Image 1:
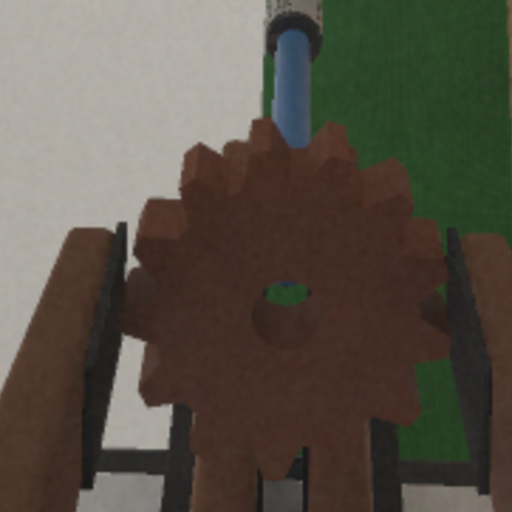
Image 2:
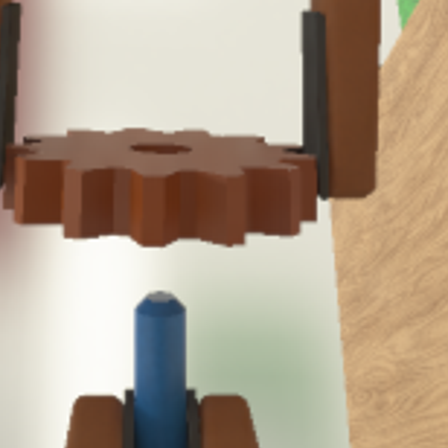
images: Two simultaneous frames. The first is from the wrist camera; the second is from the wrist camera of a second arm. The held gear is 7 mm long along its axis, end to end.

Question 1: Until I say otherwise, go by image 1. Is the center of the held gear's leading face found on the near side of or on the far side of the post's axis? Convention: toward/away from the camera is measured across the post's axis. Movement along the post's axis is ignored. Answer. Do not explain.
near side
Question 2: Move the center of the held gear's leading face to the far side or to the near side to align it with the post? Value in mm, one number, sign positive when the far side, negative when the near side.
6.3
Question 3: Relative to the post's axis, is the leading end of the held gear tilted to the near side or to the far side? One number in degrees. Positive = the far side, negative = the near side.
2
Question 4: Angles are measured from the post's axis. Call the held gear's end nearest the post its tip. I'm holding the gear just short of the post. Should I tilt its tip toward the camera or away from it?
Toward the camera.
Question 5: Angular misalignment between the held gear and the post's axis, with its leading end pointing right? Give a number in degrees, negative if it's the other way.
-1
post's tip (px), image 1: [286, 271]
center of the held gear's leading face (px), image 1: [286, 272]
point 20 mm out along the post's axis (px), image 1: [282, 400]
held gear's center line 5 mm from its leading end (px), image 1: [286, 301]
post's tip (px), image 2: [160, 296]
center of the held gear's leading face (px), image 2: [159, 209]
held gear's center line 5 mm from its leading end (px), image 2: [160, 167]
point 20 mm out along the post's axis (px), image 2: [159, 120]
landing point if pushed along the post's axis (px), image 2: [159, 279]
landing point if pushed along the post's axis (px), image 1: [288, 227]
